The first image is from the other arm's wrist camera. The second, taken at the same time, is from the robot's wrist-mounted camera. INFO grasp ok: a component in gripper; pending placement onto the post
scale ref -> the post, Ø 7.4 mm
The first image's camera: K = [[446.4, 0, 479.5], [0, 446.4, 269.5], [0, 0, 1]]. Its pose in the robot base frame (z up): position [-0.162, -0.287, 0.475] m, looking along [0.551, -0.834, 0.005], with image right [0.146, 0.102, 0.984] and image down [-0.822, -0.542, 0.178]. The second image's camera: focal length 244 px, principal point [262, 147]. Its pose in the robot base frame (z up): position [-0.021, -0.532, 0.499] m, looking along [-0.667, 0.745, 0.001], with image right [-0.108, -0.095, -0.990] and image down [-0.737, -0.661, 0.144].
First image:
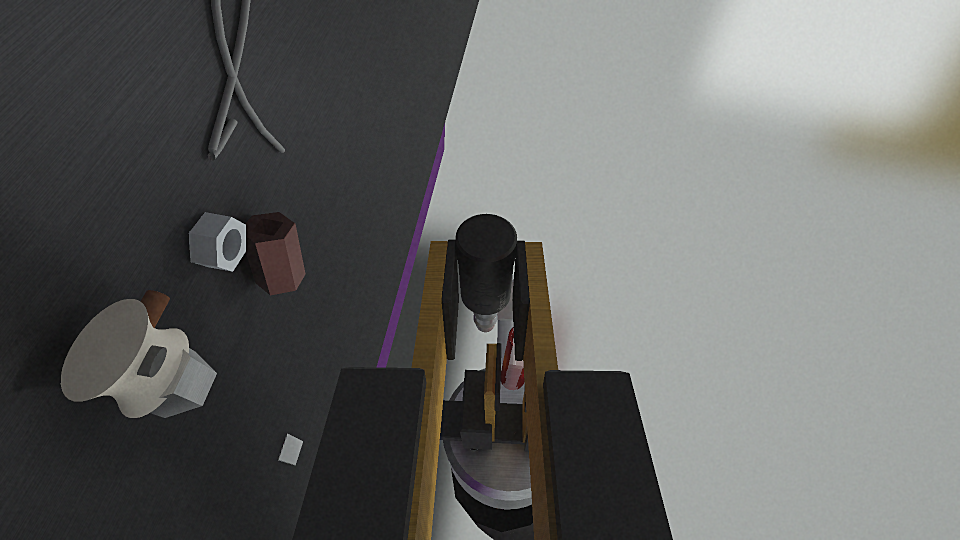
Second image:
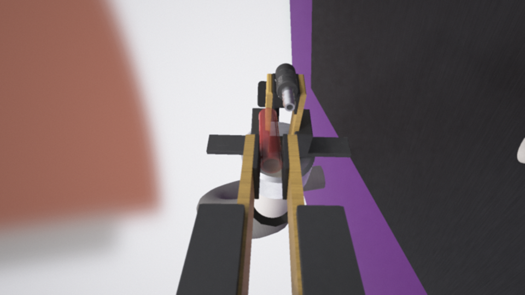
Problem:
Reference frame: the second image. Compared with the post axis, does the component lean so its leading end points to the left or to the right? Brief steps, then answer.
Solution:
Leading end at [267, 115]
30 mm back along its center line: [270, 150]
If it were straight, that would be at [268, 151]
The difference has a component of 2.4 px to the right
At about 2.14 px/mm, that's 2.4 / 2.14 = 1.1 mm
Its tail end leans asin(1.1 / 30) = 2° that way, so its leading end points to the left
Final answer: Left

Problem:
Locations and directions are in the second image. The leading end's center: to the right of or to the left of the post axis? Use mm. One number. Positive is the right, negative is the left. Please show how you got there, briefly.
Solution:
Leading end at [267, 115], post at [289, 107]
Gap along the axis ≈ 5.8 mm
Pushed straight on, it lands at [267, 109]
Its miss has a component of 22.0 px to the left
Scale that way ≈ 1.75 px/mm
Offset = 22.0 / 1.75 = 12.6 mm
Final answer: -12.6

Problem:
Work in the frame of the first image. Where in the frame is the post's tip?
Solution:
[485, 324]

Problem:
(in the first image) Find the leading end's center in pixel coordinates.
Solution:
[523, 337]

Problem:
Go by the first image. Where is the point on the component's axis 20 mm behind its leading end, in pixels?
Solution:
[517, 359]

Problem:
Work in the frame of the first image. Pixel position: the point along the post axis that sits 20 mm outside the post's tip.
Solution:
[484, 349]

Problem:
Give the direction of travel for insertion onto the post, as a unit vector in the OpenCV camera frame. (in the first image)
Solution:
[0.00, -0.56, -0.83]

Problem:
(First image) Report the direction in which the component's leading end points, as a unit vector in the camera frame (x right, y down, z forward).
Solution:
[0.03, -0.53, -0.84]

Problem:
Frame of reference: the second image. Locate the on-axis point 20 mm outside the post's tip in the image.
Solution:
[292, 128]

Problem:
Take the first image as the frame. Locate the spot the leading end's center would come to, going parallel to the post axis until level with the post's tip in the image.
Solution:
[525, 329]

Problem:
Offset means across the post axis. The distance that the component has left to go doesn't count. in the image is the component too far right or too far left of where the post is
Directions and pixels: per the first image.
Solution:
too far right

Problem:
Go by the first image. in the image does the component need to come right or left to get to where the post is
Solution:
left
